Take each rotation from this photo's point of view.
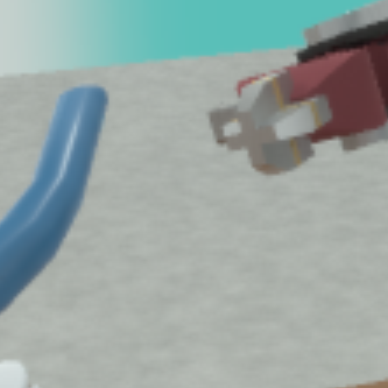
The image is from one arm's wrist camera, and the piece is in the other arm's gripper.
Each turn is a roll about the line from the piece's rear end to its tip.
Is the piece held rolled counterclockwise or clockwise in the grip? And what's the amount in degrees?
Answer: Clockwise, 5°
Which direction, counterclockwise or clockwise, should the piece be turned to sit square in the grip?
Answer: Counterclockwise
